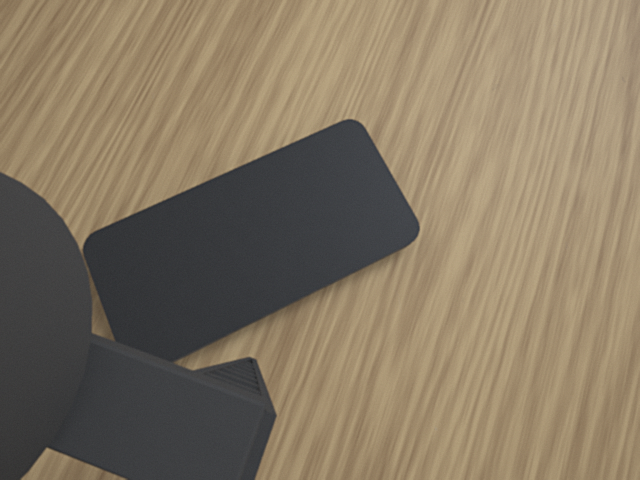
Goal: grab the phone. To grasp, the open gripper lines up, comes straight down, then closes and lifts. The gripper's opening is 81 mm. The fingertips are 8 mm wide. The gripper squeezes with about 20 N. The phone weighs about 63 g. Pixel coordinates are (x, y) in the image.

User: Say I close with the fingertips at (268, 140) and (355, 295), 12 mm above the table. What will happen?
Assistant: The fingers miss it, and close on air.
